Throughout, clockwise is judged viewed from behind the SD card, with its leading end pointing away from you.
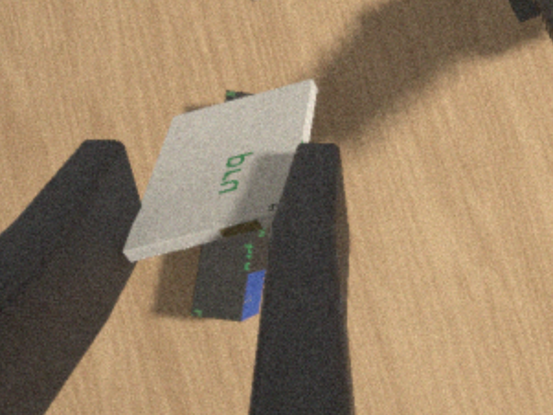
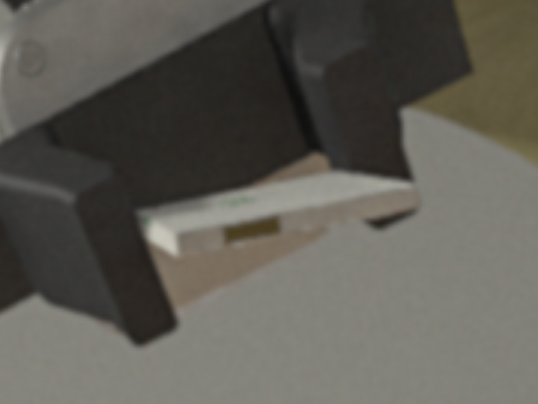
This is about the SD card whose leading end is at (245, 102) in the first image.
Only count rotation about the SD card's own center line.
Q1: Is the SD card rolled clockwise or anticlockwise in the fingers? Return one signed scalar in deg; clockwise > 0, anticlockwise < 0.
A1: -15
